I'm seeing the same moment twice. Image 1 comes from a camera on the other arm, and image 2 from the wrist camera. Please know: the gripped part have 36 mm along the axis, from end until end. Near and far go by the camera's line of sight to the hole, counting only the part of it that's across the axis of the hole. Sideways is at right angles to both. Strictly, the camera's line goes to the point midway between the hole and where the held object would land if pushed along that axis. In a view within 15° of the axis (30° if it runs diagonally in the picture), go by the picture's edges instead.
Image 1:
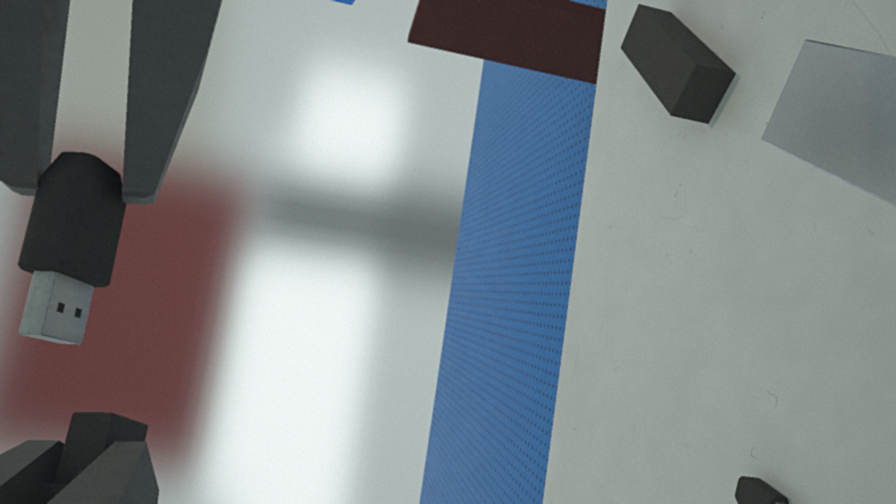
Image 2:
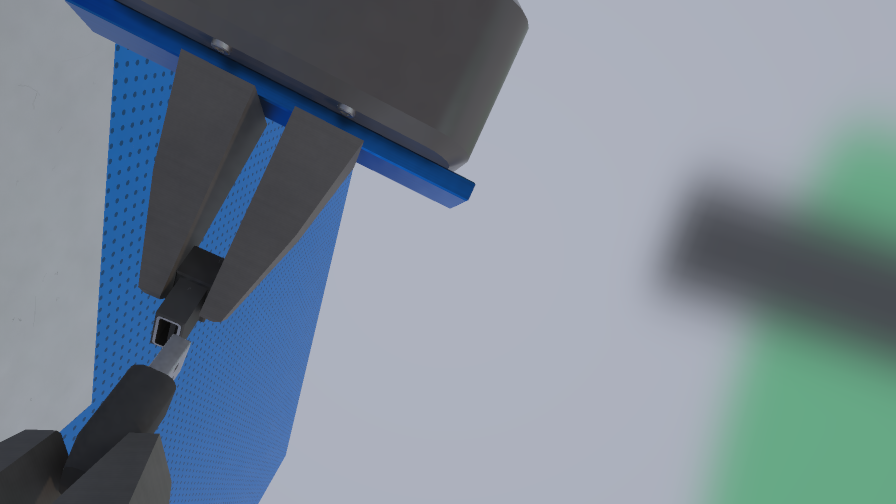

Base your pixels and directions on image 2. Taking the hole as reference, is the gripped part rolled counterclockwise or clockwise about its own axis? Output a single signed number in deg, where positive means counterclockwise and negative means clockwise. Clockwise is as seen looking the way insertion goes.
-1
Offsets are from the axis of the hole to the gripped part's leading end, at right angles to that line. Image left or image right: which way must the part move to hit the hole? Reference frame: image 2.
Image left
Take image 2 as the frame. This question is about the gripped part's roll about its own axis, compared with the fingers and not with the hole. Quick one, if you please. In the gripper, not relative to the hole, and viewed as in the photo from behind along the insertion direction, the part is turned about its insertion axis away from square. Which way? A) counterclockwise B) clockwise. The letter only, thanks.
B
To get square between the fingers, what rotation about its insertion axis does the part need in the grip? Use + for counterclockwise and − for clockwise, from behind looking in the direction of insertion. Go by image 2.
28°
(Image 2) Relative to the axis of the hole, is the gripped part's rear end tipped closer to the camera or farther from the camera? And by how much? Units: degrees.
closer, 8°
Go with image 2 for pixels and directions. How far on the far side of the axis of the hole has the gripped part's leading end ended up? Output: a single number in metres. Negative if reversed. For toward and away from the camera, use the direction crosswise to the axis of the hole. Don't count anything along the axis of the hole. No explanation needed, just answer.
-0.016
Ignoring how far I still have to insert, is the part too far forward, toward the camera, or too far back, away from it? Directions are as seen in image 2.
It's too far forward.
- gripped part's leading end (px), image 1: (51, 339)
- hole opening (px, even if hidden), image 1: (112, 418)
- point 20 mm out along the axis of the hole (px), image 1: (135, 323)
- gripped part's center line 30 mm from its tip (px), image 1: (85, 192)
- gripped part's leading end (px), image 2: (177, 352)
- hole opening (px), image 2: (166, 334)
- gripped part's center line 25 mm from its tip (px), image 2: (114, 439)
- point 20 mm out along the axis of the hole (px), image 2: (123, 398)
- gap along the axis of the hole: 0.012 m
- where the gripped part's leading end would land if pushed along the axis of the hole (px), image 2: (200, 314)
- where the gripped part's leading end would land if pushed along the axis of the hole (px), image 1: (32, 404)
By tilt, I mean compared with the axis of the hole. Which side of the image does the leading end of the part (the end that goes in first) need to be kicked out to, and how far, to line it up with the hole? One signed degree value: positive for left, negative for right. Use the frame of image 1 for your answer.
3°
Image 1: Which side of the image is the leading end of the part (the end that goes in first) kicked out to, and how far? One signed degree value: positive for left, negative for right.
-3°
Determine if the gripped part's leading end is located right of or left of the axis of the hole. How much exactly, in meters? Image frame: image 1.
left, 0.014 m
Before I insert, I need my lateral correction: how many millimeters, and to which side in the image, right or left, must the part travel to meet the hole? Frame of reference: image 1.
14 mm, right
